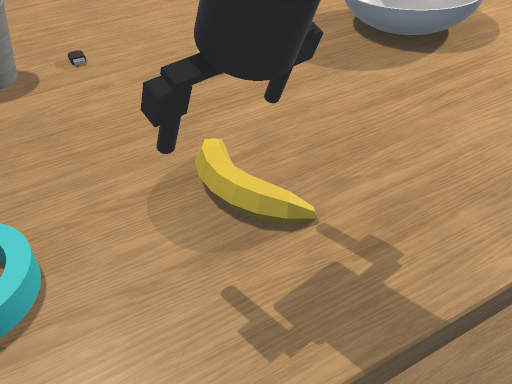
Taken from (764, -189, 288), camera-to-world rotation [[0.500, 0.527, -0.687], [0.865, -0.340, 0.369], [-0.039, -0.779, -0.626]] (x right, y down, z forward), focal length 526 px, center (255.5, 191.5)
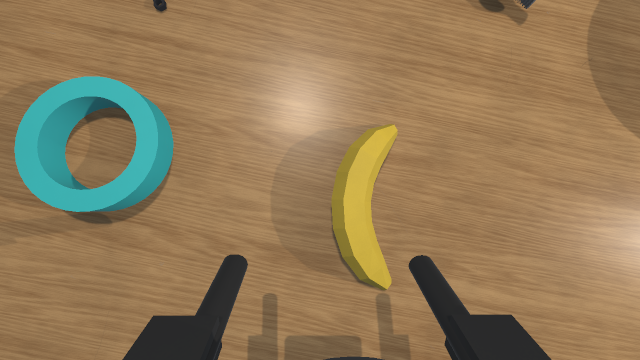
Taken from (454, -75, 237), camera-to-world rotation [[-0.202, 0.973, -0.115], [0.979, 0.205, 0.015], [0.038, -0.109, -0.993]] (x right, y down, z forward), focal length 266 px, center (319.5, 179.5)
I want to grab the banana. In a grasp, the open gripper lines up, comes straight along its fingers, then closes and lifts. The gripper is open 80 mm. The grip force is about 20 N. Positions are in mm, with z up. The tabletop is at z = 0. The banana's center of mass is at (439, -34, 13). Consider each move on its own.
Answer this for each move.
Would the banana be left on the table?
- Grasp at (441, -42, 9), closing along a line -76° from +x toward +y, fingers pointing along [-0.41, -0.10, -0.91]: No
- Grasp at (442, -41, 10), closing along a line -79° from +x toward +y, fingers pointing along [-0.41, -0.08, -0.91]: No
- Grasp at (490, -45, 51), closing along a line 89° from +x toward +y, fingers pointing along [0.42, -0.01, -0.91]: Yes
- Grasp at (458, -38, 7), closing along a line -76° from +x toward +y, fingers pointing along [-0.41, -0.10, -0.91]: No
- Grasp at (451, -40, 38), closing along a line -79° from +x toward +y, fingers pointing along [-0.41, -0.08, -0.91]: Yes
